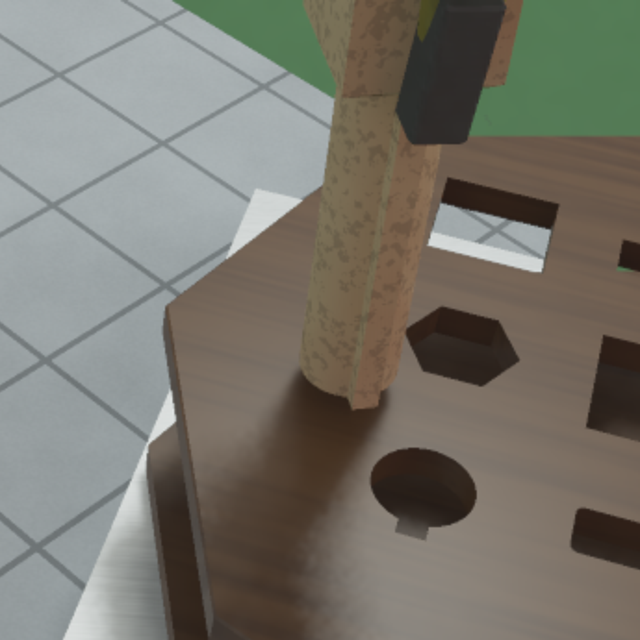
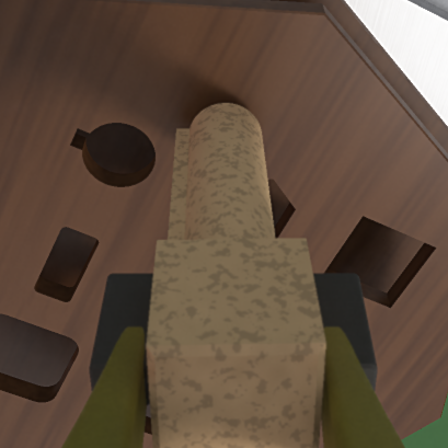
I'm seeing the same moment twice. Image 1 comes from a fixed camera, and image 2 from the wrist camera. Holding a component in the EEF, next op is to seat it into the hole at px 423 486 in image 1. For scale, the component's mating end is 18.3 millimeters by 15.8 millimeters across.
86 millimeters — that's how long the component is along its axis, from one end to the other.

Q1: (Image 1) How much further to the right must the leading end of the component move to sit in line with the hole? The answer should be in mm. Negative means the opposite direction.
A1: 16
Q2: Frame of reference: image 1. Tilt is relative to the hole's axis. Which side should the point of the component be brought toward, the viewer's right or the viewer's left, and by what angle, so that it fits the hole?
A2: The viewer's left, 3°
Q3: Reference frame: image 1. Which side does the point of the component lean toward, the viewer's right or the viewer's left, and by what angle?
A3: The viewer's right, 3°
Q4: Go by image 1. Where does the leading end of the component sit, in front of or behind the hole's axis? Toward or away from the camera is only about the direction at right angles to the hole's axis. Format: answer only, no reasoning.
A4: Behind
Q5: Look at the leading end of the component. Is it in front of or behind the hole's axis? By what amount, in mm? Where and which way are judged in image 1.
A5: Behind, 19 mm
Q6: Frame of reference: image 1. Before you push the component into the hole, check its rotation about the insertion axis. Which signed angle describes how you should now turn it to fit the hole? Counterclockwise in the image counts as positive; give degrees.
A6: -26°
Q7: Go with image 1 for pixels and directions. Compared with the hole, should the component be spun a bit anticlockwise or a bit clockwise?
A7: clockwise
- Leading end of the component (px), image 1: [347, 367]
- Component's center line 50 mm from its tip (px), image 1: [390, 109]
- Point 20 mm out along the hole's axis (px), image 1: [450, 395]
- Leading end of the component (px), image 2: [225, 135]
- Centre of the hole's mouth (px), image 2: [118, 155]
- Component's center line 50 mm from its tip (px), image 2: [230, 262]
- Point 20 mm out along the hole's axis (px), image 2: [108, 203]
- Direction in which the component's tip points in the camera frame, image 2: [-0.03, -0.50, 0.86]
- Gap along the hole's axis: 3 mm
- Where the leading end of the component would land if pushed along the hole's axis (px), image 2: [225, 128]
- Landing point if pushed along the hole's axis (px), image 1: [344, 380]
